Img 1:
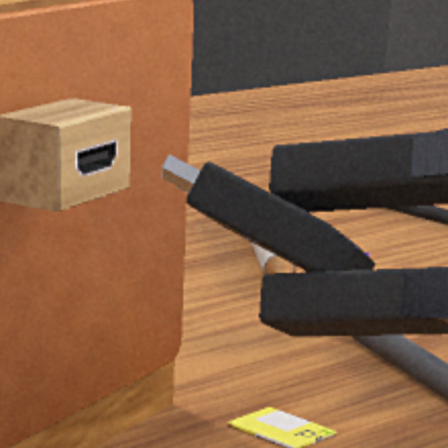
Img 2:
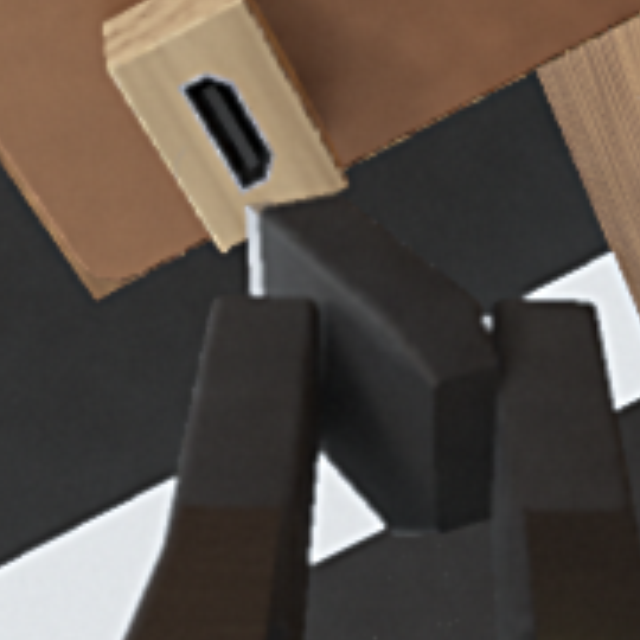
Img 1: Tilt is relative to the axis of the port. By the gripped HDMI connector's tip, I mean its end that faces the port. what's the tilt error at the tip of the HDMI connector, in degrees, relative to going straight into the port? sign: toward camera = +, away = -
+1.5°

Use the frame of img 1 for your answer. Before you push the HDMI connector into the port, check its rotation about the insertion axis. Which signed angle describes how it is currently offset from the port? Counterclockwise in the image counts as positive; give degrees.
-25.6°

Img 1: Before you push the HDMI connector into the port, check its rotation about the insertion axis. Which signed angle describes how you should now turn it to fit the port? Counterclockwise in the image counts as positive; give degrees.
+25.6°

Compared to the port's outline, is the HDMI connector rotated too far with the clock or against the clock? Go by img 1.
with

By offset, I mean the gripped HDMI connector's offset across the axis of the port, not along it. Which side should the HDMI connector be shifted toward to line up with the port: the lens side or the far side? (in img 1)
the far side

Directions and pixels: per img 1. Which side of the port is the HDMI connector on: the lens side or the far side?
the lens side

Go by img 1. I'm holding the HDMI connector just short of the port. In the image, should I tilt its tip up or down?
Down
